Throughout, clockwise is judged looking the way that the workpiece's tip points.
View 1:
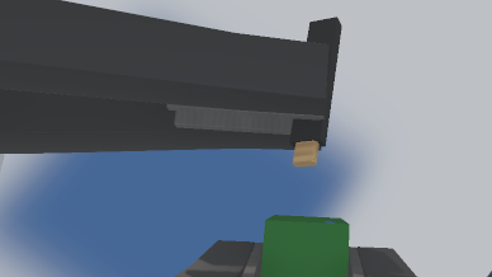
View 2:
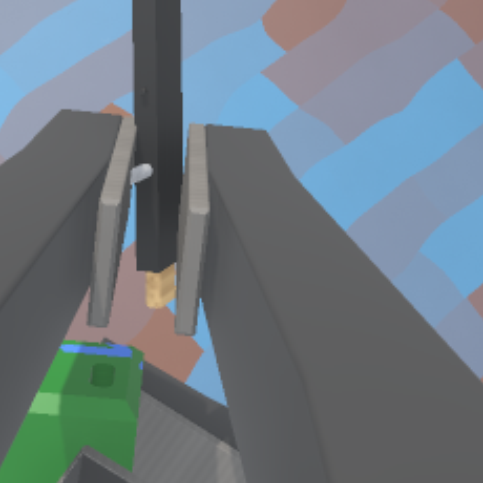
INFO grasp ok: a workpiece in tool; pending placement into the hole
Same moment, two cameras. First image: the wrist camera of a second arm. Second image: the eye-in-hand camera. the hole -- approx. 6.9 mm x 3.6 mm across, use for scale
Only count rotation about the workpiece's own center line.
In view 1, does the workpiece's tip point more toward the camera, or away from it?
Toward
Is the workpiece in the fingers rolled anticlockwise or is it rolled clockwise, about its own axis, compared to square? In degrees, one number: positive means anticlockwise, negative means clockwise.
-25.8
